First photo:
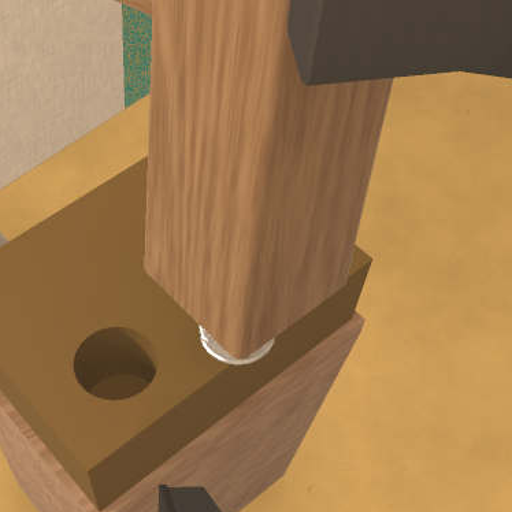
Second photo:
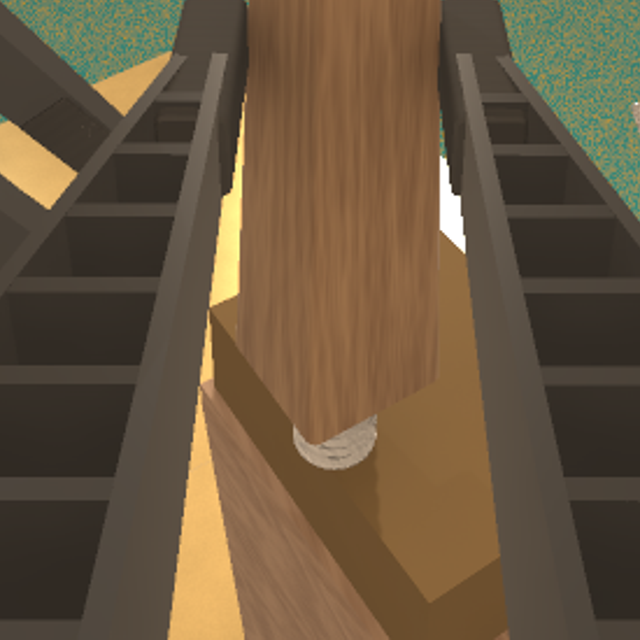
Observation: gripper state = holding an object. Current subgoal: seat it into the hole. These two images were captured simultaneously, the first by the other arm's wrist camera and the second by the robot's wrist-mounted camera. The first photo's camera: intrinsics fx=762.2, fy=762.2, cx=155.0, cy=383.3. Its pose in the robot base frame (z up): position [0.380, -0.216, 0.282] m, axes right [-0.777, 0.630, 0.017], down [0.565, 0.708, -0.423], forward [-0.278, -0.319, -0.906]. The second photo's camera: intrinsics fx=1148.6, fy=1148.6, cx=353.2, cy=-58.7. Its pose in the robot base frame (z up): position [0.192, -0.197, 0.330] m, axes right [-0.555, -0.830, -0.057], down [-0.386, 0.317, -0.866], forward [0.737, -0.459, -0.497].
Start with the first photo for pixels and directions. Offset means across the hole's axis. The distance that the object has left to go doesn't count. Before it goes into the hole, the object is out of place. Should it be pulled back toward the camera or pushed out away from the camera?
Pulled back
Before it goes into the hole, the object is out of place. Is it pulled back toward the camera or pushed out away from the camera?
Pushed out
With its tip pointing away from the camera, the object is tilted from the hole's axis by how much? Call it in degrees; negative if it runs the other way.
-0.8
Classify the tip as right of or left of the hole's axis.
Right
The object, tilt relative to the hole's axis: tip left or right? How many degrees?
Left, 0.7 degrees
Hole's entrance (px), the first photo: (115, 362)
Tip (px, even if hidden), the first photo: (236, 333)
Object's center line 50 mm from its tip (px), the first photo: (260, 151)
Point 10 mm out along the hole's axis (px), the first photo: (111, 336)
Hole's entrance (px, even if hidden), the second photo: (317, 332)
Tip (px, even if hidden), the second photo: (334, 435)
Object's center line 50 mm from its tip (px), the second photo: (338, 232)
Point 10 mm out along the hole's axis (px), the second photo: (317, 296)
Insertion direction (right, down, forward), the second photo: [-0.01, 0.89, 0.46]
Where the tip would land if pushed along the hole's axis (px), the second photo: (334, 436)
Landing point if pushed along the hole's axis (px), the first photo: (236, 334)
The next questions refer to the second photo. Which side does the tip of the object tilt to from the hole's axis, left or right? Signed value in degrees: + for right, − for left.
-0.7
